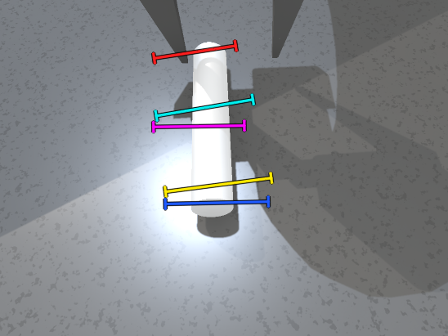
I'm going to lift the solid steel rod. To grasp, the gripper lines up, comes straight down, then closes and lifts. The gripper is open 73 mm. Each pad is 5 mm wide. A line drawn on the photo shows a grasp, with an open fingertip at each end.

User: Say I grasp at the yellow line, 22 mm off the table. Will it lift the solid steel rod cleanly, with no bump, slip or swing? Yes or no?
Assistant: No
